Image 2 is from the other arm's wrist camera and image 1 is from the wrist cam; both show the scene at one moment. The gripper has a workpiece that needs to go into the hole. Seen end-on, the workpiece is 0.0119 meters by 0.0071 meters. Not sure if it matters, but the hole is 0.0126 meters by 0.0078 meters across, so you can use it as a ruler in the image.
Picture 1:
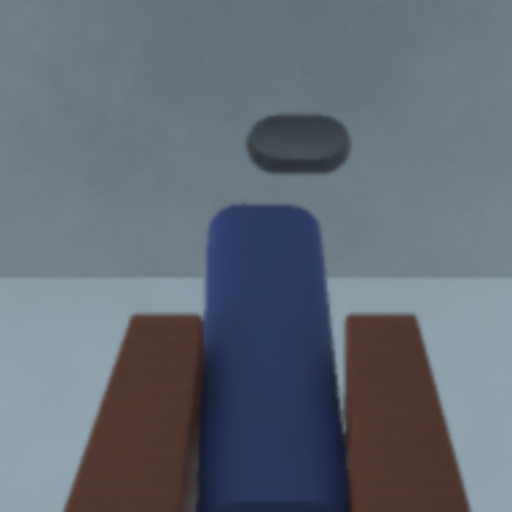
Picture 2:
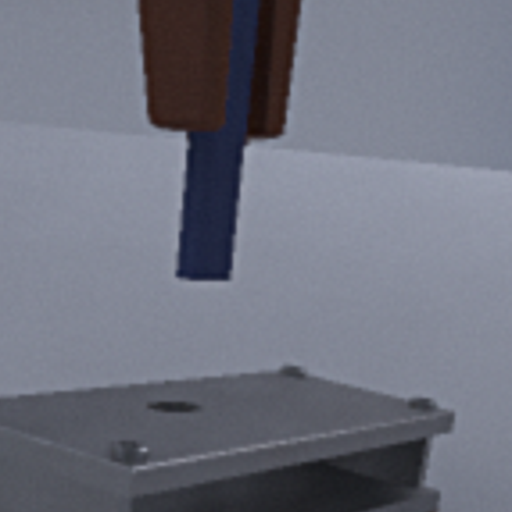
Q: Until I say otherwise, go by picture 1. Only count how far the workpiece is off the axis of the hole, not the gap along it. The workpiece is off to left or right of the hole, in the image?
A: Left

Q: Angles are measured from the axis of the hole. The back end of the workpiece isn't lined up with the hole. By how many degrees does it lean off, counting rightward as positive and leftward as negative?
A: +2°

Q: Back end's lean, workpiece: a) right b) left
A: a
